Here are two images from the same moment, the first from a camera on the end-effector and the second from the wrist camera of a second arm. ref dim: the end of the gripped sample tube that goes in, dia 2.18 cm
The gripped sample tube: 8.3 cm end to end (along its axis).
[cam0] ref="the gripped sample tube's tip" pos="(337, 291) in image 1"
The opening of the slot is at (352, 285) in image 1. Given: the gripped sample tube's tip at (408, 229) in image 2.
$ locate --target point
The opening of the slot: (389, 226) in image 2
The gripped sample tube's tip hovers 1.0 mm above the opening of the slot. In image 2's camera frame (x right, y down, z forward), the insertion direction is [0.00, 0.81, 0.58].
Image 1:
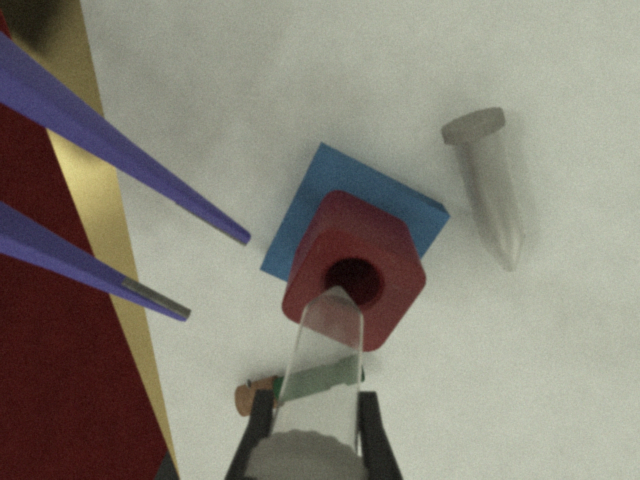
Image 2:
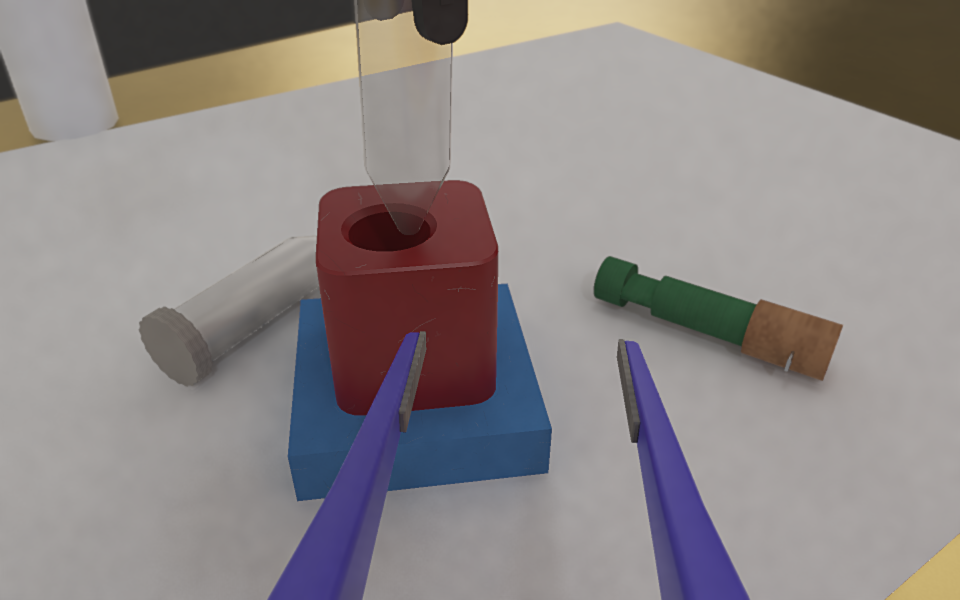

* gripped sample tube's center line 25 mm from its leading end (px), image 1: (331, 330)
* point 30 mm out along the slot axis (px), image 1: (353, 331)
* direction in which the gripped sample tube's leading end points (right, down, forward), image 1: [0.12, -0.41, 0.90]
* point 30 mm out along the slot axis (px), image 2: (381, 121)
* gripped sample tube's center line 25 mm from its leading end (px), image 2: (407, 144)
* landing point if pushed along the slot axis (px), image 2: (409, 232)
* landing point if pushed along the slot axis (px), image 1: (337, 290)
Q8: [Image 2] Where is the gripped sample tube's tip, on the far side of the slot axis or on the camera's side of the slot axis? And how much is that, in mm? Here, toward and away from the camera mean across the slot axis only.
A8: 3.9 mm to the camera's side
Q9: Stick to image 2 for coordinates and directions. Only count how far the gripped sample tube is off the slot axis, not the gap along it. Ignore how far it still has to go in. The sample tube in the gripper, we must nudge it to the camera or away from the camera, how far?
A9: Away from the camera, 3.9 mm.
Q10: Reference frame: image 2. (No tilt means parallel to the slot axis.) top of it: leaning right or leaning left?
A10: right
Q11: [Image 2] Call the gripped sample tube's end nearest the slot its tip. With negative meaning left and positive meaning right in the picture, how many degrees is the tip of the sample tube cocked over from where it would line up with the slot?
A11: -2°
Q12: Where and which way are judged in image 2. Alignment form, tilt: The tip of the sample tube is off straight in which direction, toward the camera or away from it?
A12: The tip is off straight by 3° away from the camera.
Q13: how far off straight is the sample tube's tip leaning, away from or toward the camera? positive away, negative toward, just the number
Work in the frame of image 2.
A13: +3°
